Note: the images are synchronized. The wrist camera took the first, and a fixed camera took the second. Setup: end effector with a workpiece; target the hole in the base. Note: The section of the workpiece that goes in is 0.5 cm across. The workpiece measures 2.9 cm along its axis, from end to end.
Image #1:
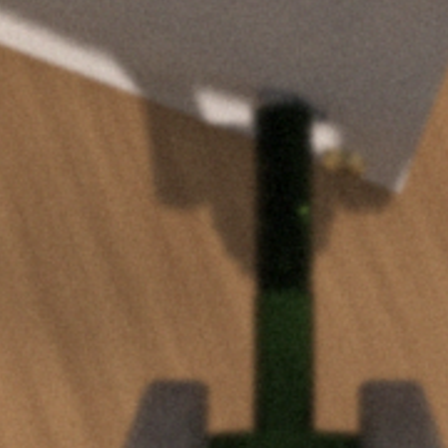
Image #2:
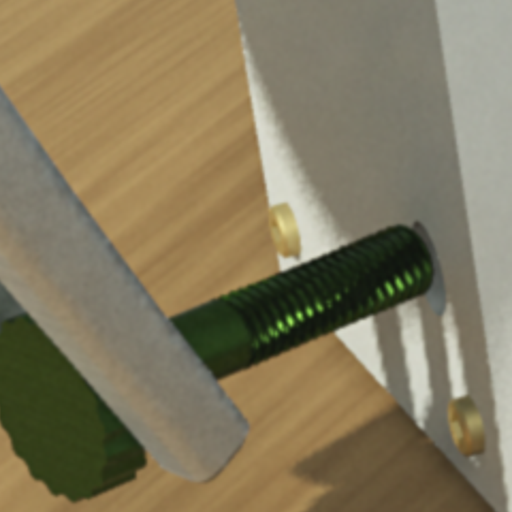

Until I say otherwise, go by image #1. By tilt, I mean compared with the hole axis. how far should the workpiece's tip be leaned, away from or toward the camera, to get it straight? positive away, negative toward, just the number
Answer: -5°

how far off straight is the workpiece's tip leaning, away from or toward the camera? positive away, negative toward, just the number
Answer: +5°

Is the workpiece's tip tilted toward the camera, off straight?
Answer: No.

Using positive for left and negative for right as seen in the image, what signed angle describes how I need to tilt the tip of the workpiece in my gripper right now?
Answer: -21°

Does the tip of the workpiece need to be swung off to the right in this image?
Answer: Yes.

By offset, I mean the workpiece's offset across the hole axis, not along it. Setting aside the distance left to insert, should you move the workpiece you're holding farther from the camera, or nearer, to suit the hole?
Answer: Farther

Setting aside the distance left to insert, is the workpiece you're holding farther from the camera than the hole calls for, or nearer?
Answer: Nearer
